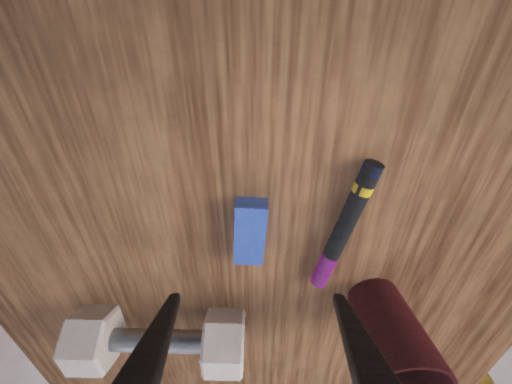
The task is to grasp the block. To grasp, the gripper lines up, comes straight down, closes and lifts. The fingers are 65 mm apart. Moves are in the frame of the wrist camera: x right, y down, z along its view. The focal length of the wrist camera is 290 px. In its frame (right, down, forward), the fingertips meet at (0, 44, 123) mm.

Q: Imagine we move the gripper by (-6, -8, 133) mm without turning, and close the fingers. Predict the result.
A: It's held firmly, and lifts cleanly.

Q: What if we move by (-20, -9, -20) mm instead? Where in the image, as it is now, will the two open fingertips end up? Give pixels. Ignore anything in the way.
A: (110, 290) and (292, 290)

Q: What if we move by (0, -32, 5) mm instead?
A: (183, 219) and (330, 219)

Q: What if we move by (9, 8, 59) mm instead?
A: (218, 274) and (321, 274)

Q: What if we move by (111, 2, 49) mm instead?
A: (389, 270) and (499, 270)

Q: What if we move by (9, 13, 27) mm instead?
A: (211, 302) and (336, 302)

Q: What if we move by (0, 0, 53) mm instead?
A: (203, 264) and (309, 264)

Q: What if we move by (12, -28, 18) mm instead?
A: (215, 224) and (348, 224)
